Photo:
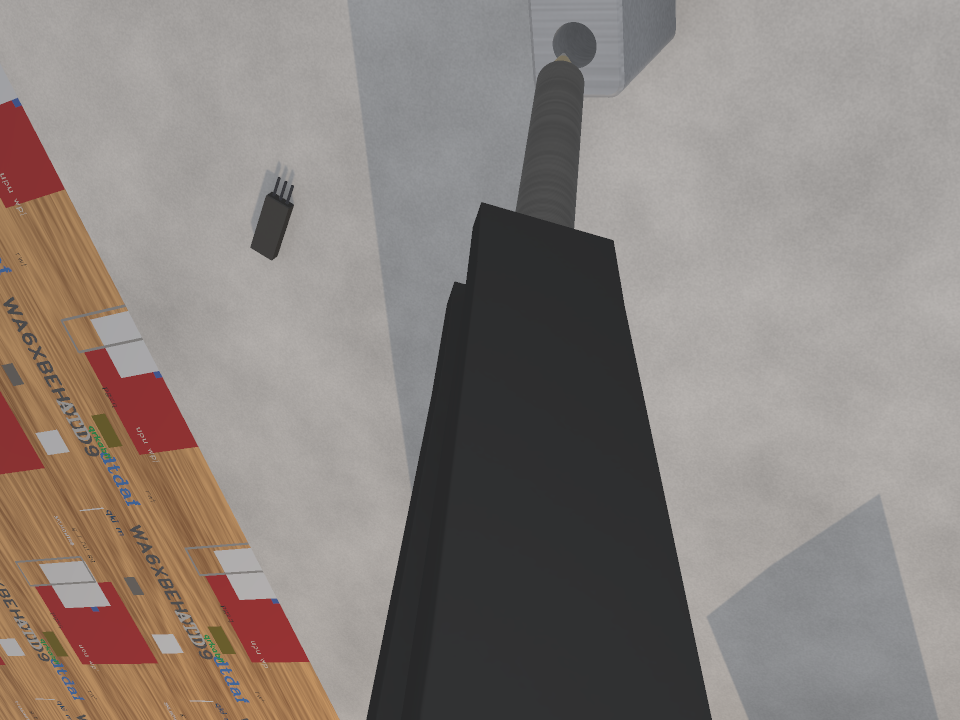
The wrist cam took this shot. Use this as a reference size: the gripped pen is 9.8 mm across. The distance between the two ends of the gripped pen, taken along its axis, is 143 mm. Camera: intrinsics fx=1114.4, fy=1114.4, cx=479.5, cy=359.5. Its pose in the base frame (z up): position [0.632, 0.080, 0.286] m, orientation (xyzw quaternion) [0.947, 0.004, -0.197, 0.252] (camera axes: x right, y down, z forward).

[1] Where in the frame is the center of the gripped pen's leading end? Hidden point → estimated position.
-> (563, 55)
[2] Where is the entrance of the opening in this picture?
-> (574, 45)
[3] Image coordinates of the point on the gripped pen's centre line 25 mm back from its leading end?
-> (558, 100)
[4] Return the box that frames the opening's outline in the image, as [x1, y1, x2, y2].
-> [552, 22, 596, 68]
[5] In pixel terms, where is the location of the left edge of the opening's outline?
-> (552, 43)
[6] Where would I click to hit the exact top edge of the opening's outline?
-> (575, 22)
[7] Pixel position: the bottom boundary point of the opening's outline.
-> (573, 68)
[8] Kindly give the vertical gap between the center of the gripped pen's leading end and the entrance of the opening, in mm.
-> 7.7
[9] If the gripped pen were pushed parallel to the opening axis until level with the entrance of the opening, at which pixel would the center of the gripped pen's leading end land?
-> (574, 46)
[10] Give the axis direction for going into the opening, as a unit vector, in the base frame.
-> [0.00, 0.00, -1.00]
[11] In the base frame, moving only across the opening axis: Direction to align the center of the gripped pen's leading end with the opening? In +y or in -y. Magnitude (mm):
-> 0.2 mm +y
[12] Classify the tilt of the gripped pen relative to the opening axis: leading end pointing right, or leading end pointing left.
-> Left
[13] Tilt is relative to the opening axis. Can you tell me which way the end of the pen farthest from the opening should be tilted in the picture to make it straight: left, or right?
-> Left
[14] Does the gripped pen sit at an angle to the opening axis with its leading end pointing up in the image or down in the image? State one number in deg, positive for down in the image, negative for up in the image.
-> -5
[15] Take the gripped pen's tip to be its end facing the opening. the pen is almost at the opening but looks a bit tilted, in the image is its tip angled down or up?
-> its tip is angled up.
